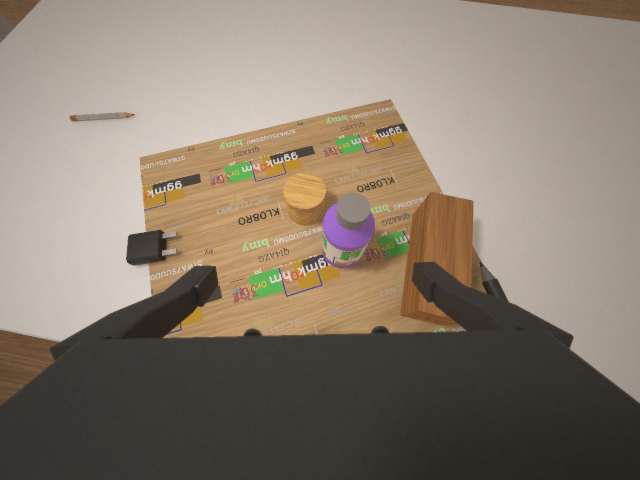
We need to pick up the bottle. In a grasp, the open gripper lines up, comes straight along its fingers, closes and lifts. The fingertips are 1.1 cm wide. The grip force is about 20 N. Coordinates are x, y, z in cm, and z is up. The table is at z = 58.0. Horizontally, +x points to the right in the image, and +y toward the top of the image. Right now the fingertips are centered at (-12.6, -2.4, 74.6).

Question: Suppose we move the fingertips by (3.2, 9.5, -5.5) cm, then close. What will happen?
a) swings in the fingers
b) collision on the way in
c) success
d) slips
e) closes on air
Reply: e

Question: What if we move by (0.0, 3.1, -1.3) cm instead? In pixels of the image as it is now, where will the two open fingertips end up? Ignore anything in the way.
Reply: (232, 230) and (398, 228)

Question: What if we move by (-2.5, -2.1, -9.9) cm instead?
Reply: (227, 325) and (346, 323)

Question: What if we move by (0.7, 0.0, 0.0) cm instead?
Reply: (230, 275) and (424, 271)

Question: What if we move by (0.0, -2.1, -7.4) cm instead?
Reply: (248, 324) and (382, 321)
